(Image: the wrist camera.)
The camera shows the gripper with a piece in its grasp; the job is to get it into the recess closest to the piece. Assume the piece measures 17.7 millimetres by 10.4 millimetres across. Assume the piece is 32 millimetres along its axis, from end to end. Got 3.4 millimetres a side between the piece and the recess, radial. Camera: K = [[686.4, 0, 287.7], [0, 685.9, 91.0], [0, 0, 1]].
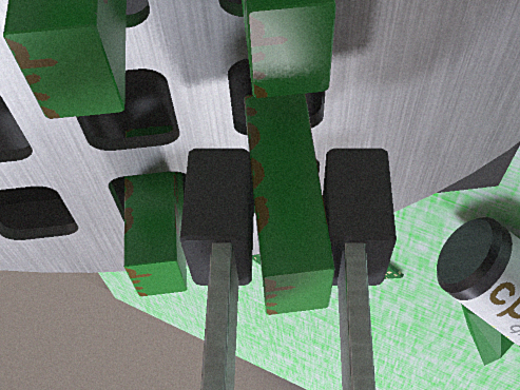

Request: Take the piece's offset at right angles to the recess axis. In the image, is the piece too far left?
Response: Yes
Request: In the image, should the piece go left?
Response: No
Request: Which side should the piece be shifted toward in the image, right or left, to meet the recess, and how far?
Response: Right, 1.1 mm
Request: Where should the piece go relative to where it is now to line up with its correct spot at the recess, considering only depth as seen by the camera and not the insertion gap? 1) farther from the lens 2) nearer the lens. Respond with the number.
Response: 2
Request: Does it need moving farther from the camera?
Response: No.
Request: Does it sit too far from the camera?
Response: Yes.
